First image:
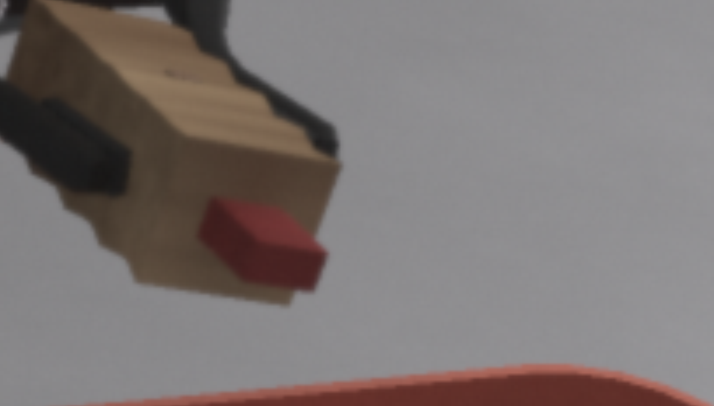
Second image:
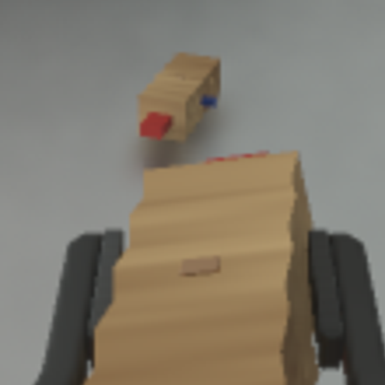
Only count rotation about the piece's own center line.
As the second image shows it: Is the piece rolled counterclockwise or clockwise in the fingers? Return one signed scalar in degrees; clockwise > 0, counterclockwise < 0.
-12
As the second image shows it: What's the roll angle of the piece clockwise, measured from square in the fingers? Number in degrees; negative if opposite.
-12
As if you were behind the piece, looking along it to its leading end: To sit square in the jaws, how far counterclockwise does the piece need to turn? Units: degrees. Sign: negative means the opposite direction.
-12
